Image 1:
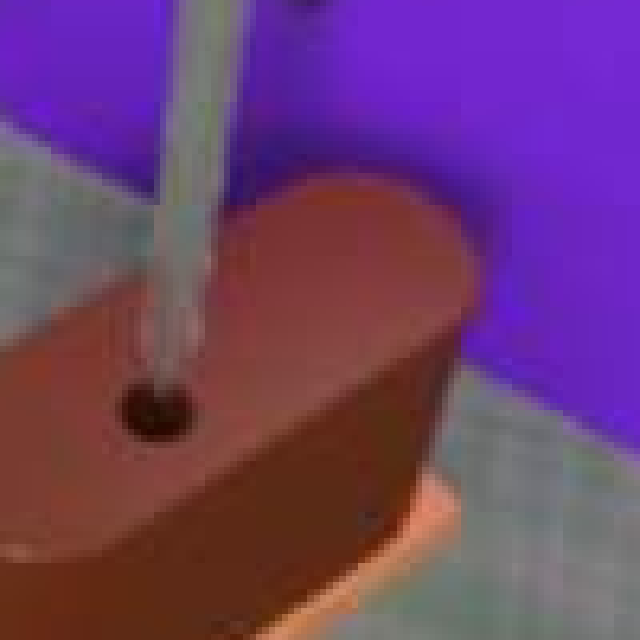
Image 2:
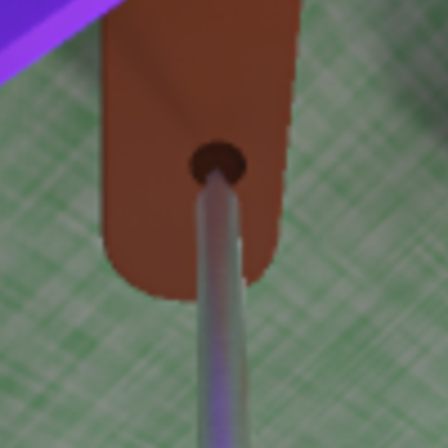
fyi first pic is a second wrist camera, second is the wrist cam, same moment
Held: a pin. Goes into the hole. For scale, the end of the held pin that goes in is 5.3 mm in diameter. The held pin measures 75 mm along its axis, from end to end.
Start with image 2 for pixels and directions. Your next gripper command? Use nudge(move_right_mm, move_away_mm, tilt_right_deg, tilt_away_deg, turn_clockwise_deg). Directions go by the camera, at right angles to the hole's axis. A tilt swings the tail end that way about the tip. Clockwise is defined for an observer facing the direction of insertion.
nudge(0.2, 0.5, 0, 0, 0)
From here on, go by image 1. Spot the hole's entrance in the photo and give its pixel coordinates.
[157, 411]
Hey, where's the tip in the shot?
[161, 393]
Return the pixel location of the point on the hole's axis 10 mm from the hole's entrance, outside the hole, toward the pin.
[166, 345]
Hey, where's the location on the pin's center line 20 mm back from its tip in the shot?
[181, 252]
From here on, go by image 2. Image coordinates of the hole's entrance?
[217, 166]
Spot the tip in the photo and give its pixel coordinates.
[216, 171]
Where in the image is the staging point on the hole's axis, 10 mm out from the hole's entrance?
[219, 208]
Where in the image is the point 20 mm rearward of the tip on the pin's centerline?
[219, 263]
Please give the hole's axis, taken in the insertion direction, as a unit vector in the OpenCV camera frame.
[-0.03, -0.57, 0.82]
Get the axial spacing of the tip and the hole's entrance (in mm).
2.1
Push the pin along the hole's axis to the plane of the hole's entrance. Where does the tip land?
[215, 162]
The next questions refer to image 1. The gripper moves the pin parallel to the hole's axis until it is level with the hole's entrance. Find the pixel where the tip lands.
[159, 407]
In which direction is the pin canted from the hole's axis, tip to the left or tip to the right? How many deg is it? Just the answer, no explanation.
0.0°
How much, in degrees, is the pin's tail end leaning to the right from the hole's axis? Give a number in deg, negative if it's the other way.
0.0
